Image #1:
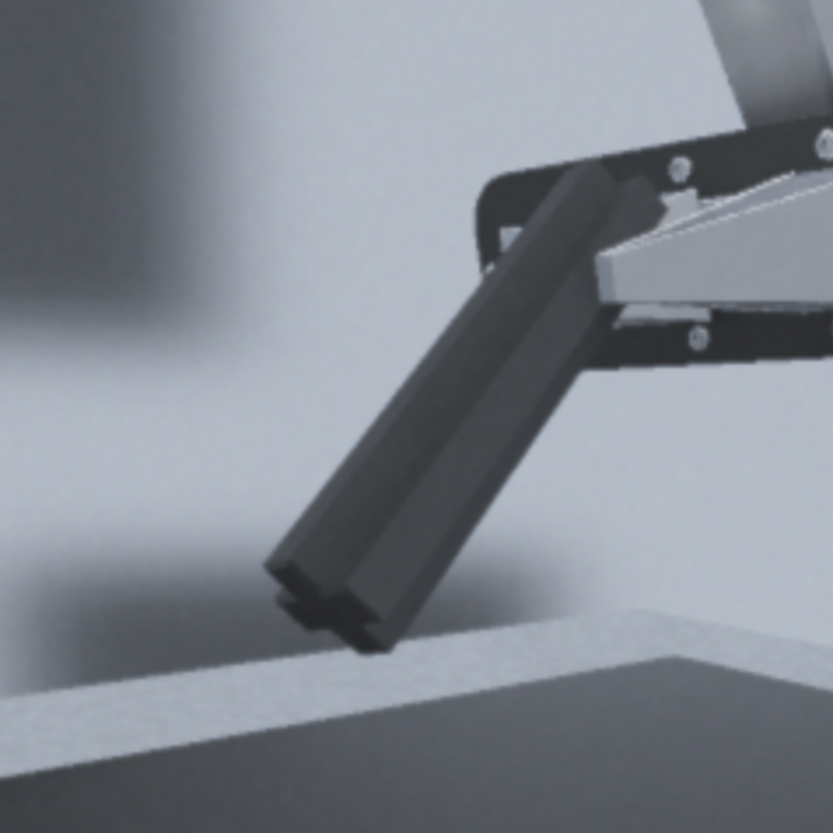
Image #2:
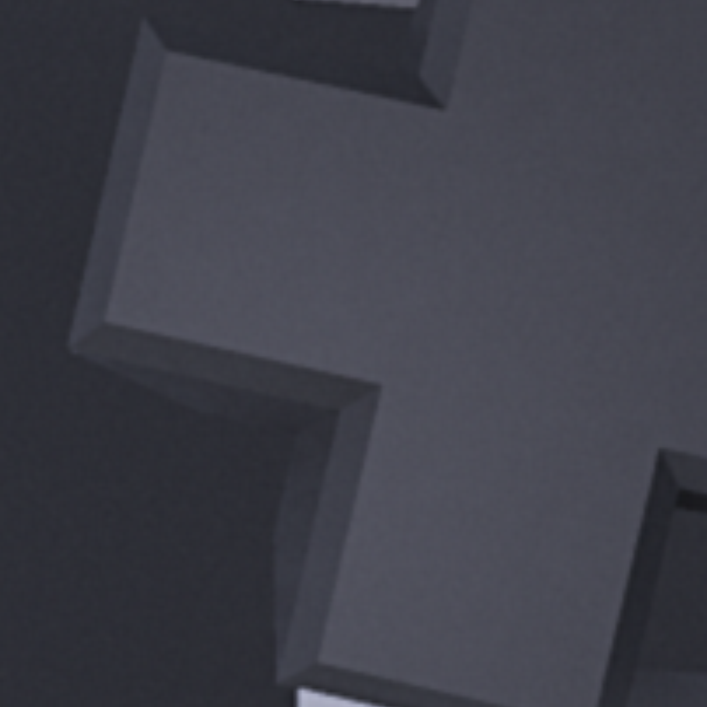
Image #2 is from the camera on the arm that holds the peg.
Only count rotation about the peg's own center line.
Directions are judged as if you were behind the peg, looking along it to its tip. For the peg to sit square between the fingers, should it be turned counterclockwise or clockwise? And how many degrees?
counterclockwise, 13 degrees
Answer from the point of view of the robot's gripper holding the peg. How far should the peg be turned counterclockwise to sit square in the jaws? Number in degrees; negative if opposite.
13
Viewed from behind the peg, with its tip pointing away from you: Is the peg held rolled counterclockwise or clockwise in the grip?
clockwise
